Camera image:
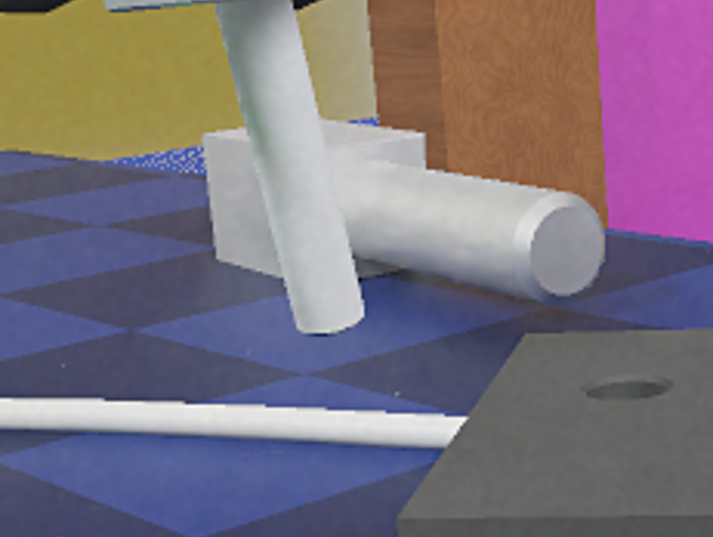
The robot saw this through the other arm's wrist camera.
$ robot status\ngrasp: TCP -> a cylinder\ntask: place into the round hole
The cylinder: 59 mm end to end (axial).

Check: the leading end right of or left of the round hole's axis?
Left

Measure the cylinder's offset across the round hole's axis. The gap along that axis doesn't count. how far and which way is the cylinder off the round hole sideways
26 mm left

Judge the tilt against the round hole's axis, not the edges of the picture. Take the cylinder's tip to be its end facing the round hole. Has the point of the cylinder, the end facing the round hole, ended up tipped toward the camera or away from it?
Away from it

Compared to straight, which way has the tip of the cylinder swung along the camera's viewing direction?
Away from the camera

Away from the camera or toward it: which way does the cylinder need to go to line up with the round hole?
toward

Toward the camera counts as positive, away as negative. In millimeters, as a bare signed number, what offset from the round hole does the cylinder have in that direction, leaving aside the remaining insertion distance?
-14

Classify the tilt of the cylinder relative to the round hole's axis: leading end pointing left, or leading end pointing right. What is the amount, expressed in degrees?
Right, 6°

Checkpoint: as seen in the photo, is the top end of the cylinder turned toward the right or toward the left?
left
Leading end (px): [331, 322]
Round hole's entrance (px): [627, 387]
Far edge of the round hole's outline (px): [623, 376]
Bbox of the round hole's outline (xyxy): [585, 376, 668, 398]
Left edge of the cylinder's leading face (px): [302, 327]
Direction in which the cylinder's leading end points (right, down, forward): [0.14, 0.86, 0.49]
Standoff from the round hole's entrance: 5 mm
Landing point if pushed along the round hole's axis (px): [336, 369]
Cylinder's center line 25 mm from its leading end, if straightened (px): [303, 47]
